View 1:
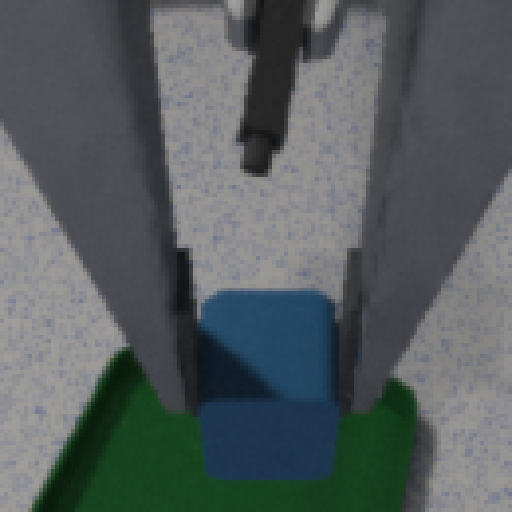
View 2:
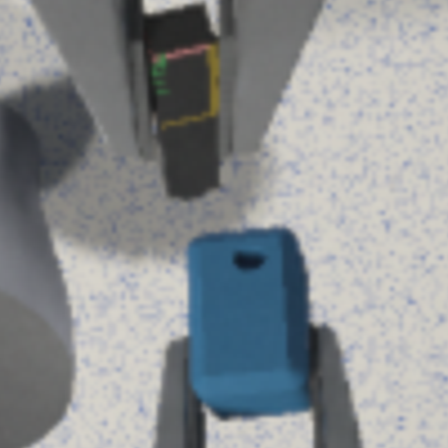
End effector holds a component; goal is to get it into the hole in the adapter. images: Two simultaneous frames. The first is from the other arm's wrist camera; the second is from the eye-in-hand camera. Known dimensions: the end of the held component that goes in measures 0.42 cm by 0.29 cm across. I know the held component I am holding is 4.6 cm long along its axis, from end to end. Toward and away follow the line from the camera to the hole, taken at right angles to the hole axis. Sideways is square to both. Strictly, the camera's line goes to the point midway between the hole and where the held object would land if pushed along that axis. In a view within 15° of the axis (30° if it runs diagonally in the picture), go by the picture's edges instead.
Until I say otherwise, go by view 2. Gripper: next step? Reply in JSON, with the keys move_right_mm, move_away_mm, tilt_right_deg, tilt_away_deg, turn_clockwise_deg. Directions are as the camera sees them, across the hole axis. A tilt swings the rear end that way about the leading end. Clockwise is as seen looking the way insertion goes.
{"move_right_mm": 3.4, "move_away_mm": -0.1, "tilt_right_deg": -7, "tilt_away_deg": 8, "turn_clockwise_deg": 11}
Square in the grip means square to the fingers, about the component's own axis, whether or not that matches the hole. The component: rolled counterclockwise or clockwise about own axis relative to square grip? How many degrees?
Unclear from this view: somewhere between 9° clockwise and 30° counterclockwise. A closer look or another angle would help.
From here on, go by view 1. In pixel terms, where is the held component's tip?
(255, 171)
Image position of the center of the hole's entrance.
(278, 353)
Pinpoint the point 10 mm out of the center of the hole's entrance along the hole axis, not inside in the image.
(278, 288)
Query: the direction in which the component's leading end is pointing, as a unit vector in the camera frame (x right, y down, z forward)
[-0.16, 0.96, -0.24]
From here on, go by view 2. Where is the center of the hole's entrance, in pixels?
(249, 258)
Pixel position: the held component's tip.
(191, 189)
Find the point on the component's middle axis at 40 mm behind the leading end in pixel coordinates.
(181, 56)
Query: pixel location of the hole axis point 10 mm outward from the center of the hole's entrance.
(238, 233)
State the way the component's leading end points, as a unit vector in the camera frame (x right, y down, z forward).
[-0.03, 0.25, 0.97]
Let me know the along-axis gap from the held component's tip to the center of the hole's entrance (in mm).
28 mm
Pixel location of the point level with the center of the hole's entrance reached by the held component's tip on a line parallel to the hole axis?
(227, 267)
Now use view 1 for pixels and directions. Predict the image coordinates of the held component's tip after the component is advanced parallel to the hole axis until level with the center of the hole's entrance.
(254, 350)
